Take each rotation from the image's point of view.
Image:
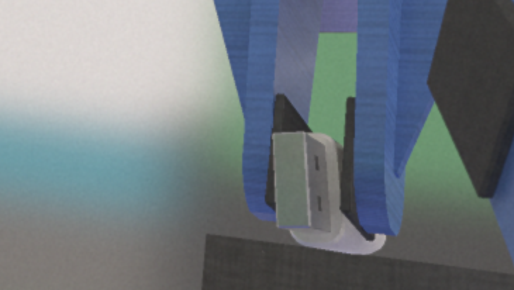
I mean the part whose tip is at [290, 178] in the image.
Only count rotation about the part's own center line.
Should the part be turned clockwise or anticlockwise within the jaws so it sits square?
Clockwise

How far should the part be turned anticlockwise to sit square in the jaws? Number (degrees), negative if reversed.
-6.3

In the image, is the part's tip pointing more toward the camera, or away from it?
Toward
